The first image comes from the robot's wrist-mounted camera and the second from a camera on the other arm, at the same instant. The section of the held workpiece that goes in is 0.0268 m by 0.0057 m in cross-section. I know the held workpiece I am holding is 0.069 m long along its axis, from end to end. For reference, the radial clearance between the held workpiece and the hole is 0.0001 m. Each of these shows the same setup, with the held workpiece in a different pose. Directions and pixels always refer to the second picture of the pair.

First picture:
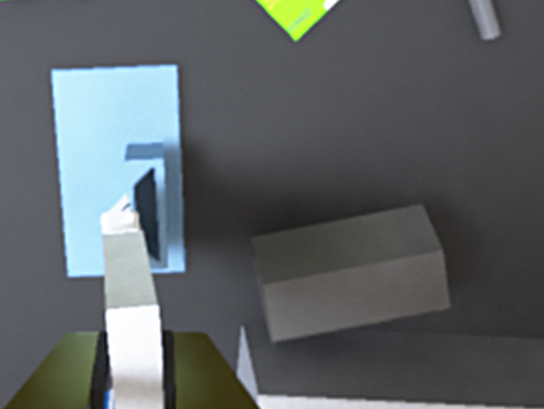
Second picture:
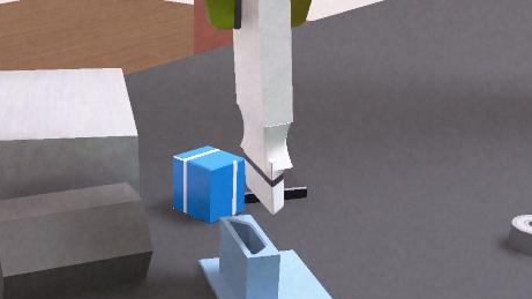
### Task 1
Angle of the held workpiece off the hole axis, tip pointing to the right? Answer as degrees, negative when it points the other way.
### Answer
5
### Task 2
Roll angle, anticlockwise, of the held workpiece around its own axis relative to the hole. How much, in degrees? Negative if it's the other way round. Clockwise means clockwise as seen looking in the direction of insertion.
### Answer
1
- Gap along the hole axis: 10.8 mm

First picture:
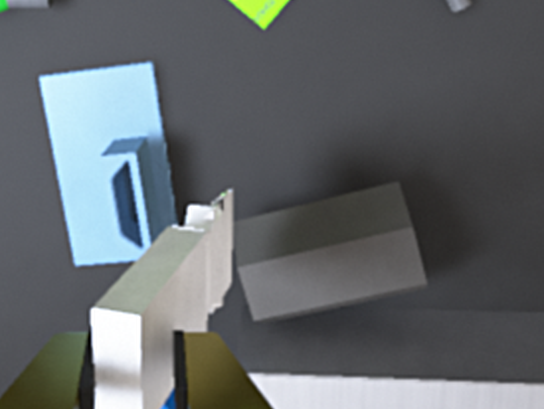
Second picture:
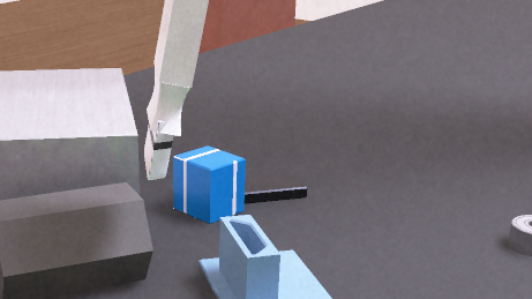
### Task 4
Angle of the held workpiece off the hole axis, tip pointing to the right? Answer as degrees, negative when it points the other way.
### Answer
-11
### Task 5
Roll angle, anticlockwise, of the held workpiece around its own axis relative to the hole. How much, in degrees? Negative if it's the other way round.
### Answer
-8
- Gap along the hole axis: 24.4 mm

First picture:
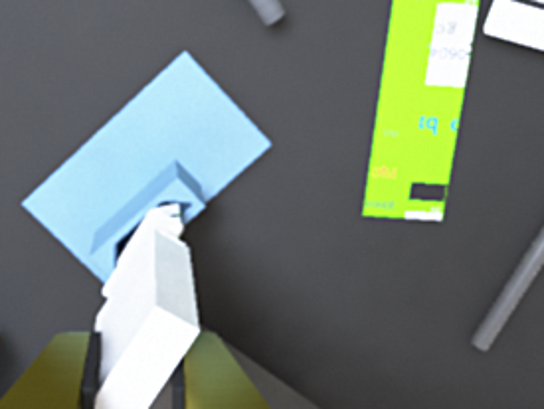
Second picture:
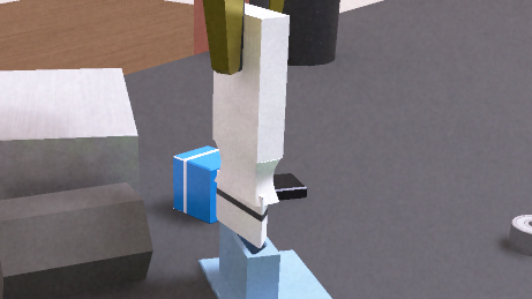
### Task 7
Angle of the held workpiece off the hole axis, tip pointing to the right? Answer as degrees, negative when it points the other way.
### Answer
0
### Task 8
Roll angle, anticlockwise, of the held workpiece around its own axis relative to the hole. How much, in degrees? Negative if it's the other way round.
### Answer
16
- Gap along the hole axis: 0.2 mm

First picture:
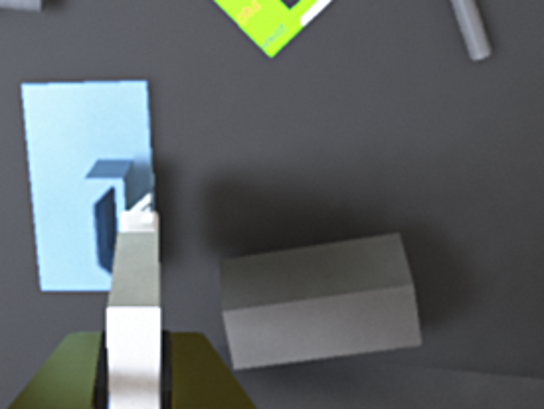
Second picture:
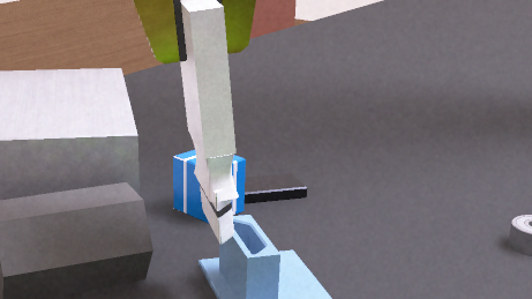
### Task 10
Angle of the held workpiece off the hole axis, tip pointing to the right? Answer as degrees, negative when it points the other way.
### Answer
6
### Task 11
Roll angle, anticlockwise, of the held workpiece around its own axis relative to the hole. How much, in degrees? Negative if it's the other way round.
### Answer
-2
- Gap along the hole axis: 4.2 mm
